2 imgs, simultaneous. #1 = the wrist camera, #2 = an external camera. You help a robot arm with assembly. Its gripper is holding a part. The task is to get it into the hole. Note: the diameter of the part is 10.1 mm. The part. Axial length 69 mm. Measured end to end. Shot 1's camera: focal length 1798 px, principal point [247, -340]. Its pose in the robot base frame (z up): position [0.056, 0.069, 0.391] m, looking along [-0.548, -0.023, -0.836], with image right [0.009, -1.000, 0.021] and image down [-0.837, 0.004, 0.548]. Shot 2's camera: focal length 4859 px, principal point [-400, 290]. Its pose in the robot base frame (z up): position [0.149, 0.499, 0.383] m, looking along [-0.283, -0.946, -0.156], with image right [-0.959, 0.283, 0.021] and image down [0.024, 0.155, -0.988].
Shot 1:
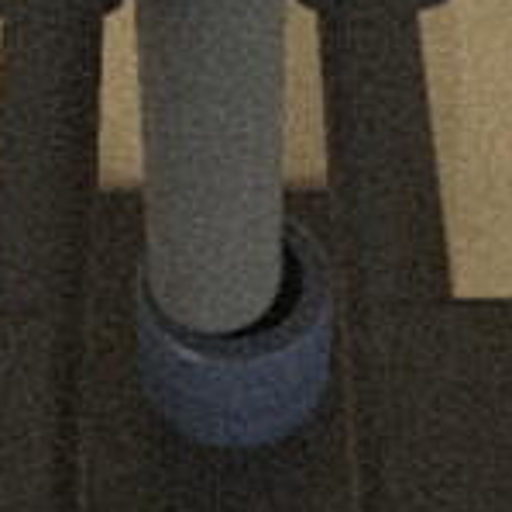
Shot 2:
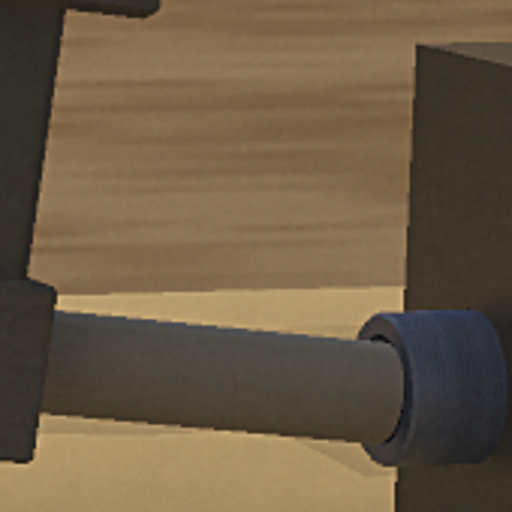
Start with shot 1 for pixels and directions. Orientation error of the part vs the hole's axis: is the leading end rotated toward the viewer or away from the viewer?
Away

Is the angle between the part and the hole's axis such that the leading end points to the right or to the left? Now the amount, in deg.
0 degrees
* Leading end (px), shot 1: [214, 271]
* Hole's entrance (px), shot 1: [234, 278]
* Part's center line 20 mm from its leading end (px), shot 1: [212, 114]
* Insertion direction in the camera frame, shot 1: [-0.01, 0.84, 0.55]
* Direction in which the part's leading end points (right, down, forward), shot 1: [0.00, 0.77, 0.64]
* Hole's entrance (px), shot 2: [380, 389]
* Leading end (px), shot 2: [379, 393]
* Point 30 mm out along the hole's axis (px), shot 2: [98, 398]
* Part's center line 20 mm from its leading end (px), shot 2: [195, 376]
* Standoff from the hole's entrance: 0.8 mm
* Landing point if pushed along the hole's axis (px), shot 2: [386, 393]
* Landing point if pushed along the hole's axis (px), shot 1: [214, 277]

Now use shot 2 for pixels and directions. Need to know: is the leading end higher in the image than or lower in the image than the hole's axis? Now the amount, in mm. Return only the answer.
0.4 mm lower
